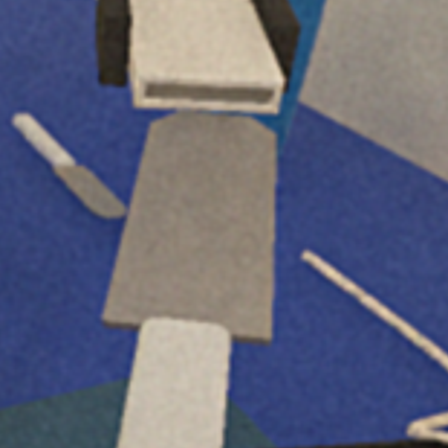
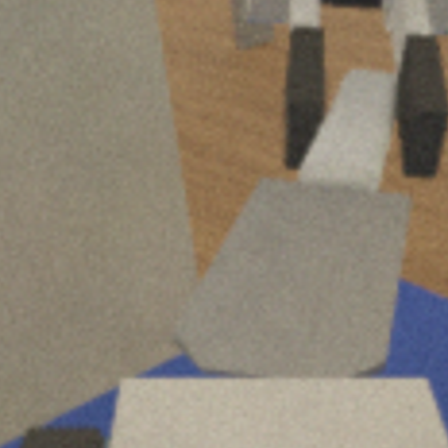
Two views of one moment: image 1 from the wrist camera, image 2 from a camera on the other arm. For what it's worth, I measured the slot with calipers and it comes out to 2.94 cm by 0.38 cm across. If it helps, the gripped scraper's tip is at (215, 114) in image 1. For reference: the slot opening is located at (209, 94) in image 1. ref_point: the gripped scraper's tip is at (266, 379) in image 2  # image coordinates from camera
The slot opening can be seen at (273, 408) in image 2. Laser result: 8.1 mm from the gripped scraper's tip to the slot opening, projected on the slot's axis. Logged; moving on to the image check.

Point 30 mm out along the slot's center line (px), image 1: (228, 164)
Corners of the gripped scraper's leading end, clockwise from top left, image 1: (181, 110), (250, 116), (249, 119), (181, 113)
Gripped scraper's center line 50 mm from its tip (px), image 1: (197, 244)
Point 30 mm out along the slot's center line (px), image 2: (264, 301)
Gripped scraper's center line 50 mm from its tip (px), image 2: (318, 236)
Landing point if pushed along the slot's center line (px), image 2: (269, 413)
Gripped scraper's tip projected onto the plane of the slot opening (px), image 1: (210, 97)
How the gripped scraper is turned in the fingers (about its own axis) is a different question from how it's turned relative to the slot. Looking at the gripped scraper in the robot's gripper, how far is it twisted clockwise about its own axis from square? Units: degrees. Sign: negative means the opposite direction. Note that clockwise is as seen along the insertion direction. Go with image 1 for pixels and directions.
0.5
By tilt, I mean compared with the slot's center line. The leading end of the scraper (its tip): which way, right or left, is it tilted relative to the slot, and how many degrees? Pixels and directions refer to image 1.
Right, 10.6°
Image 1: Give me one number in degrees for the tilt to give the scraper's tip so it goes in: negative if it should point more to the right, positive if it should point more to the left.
+10.6°
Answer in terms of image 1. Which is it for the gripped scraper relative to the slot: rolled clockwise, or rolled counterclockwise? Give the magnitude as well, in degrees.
Counterclockwise, 2.9°
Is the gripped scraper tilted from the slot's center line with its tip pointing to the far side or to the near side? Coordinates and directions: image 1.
Far side
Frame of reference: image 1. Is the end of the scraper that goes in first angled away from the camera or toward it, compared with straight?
away
